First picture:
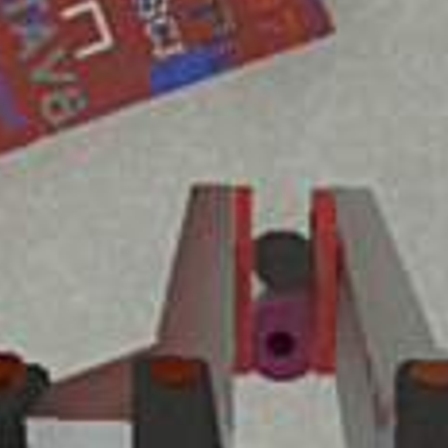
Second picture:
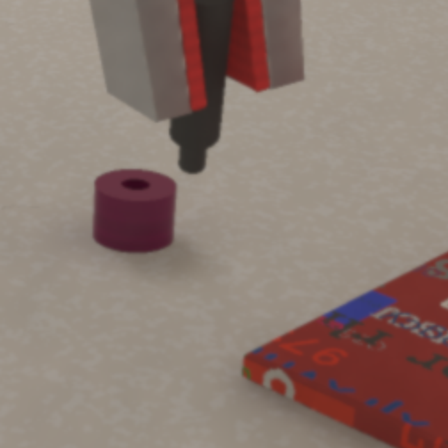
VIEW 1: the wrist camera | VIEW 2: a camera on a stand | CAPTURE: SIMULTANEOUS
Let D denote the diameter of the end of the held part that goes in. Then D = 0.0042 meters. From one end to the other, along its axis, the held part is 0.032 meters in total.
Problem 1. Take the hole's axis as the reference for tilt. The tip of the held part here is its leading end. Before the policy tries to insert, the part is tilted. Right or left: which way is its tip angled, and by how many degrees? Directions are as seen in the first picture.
Left, 3 degrees

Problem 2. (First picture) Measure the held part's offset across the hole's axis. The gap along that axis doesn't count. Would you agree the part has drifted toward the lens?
Yes

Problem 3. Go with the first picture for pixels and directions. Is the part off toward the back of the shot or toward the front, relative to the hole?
Toward the front

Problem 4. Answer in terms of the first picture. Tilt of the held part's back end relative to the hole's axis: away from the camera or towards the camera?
Towards

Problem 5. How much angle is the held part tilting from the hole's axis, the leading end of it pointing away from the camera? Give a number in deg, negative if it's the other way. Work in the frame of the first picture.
20
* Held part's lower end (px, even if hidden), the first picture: [274, 255]
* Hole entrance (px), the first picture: [280, 344]
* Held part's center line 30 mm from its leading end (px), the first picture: [284, 260]
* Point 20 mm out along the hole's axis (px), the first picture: [263, 400]
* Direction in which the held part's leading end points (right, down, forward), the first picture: [-0.11, 0.03, 0.99]
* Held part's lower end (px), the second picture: [191, 165]
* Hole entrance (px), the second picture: [135, 184]
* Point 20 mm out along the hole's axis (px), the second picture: [142, 64]
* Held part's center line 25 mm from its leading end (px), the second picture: [203, 30]
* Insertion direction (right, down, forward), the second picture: [-0.04, 0.90, 0.44]
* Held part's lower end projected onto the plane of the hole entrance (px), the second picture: [187, 228]
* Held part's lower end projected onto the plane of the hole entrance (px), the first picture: [282, 233]
